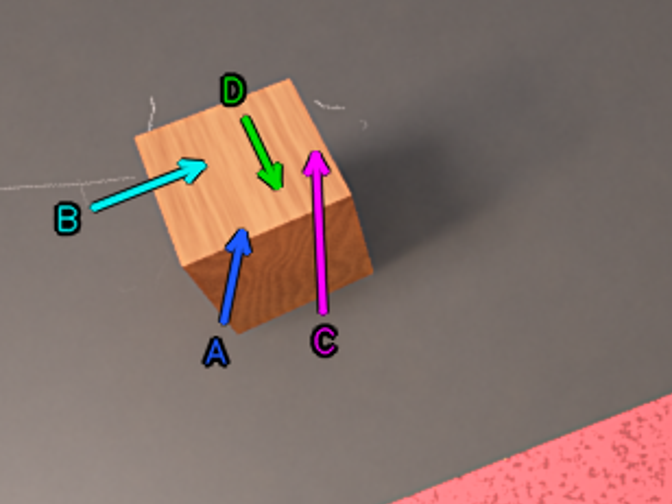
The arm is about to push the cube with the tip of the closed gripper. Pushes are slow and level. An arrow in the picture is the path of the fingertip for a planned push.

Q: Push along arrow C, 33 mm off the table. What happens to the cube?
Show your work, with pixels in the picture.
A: The push goes from (323, 311) to (315, 154).
In the picture, it goes mostly up.
The center of mass is at (263, 210). Projected to the push's height, it's at (254, 193).
The push's line passes right of the center of mass.
Pushing up, right of the center of mass, turns it counterclockwise.
Answer: It slides, and turns counterclockwise by about 35° (seen from above).
